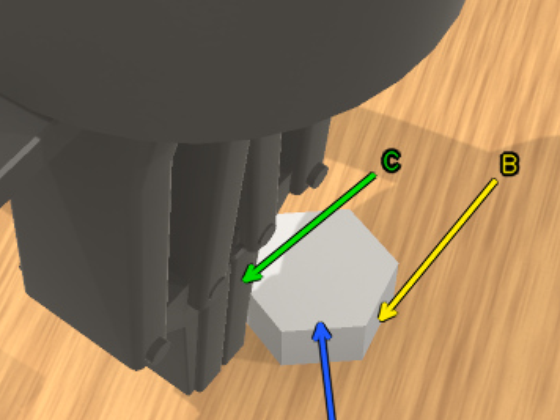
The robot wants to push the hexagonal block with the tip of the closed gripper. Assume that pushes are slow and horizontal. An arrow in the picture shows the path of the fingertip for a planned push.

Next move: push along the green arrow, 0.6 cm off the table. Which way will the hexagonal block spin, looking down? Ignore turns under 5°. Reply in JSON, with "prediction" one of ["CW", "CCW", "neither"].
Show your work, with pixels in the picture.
The push goes from [373, 175] to [245, 279].
In the picture, it goes mostly left.
The center of mass is at [315, 286].
The push's line passes above the center of mass.
Pushing left, above the center of mass, turns it counterclockwise.
Answer: {"prediction": "CCW"}
